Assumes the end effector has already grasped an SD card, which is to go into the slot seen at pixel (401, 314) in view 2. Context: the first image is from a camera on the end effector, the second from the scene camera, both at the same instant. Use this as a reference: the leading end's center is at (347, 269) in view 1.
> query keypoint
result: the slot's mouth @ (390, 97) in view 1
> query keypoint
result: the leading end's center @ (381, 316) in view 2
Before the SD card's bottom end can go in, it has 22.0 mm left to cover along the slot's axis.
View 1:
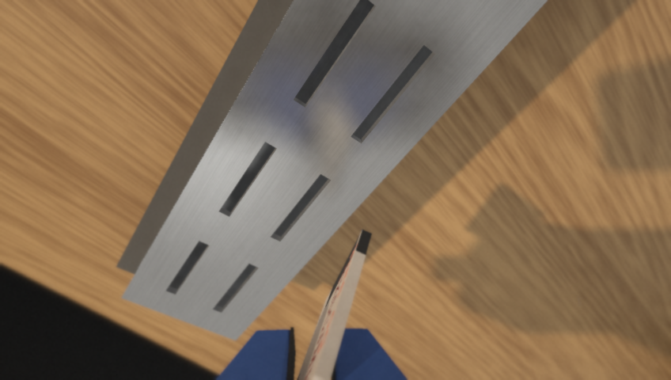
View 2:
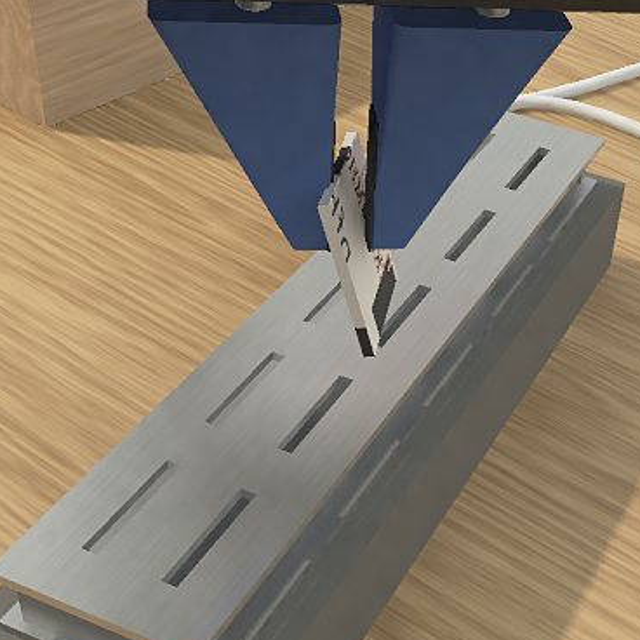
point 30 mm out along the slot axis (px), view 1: (415, 169)
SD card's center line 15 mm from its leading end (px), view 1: (328, 325)
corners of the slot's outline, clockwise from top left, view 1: (423, 44), (435, 54), (361, 143), (350, 136)
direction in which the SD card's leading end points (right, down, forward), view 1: [0.25, -0.51, 0.82]
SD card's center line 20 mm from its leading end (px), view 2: (355, 226)
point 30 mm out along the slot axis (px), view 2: (409, 193)
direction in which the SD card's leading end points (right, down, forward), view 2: [0.17, 0.75, 0.64]
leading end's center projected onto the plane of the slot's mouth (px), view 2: (376, 406)
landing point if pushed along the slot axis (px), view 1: (343, 207)
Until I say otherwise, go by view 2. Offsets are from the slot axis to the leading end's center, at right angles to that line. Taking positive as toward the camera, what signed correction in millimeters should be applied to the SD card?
-31 mm
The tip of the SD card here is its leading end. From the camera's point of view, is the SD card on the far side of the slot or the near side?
The near side
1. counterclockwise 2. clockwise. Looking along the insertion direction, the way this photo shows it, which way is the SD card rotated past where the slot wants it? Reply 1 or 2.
1
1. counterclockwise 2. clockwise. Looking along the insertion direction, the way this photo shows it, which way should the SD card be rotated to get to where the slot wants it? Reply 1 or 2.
2
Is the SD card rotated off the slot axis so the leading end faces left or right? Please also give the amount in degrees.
right, 16°
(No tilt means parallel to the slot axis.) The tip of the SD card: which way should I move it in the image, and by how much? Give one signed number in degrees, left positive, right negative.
16°
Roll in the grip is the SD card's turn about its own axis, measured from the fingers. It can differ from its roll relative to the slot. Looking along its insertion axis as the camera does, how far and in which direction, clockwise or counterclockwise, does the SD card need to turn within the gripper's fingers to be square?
It needs to turn 19° counterclockwise in the fingers.
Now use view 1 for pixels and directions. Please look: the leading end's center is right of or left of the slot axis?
left
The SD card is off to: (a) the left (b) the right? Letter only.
a
